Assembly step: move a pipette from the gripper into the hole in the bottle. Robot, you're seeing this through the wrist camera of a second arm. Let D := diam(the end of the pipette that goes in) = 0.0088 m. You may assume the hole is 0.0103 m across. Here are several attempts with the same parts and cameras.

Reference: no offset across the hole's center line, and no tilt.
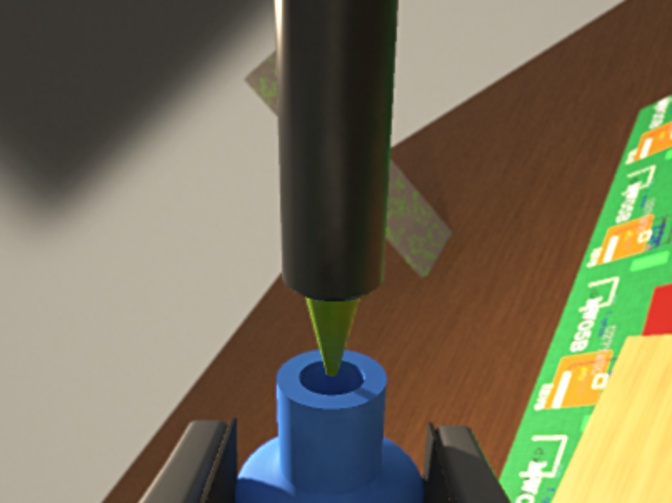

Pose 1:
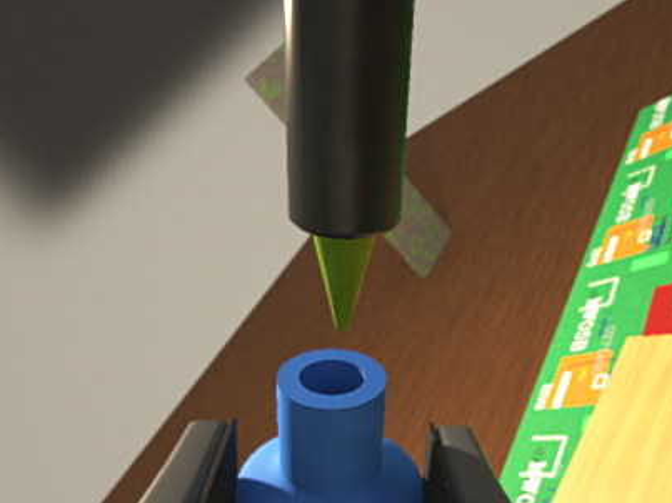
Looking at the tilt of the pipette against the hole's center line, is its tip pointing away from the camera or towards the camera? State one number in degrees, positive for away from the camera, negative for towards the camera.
0.0
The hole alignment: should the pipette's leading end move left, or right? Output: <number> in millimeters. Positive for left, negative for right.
1
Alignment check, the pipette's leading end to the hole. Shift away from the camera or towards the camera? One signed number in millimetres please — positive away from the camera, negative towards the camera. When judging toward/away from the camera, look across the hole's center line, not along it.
4
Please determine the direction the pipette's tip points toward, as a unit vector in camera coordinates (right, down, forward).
[-0.04, 0.90, 0.44]

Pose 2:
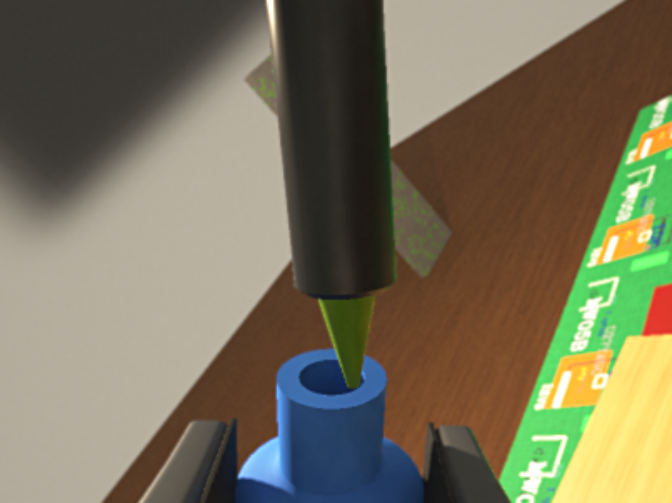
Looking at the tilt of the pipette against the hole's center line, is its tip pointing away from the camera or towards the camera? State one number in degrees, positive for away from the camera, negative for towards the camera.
-9.4
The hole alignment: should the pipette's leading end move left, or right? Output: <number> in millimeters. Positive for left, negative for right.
3
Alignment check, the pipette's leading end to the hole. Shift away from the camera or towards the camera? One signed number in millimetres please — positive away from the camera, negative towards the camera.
4
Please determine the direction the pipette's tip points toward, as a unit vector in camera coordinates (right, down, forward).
[0.06, 0.95, 0.29]

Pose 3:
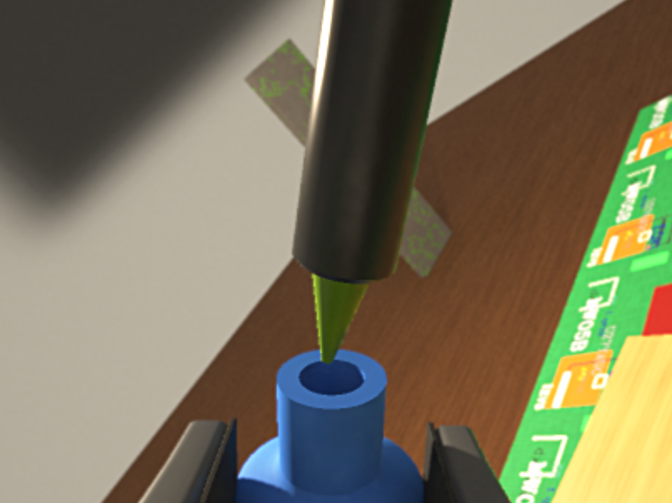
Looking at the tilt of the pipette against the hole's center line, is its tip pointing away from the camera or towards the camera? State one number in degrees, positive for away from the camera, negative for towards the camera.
-0.8
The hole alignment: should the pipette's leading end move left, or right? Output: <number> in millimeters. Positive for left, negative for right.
-1
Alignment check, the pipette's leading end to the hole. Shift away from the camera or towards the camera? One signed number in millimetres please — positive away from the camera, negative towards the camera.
3
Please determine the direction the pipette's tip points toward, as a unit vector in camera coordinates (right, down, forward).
[-0.18, 0.89, 0.42]
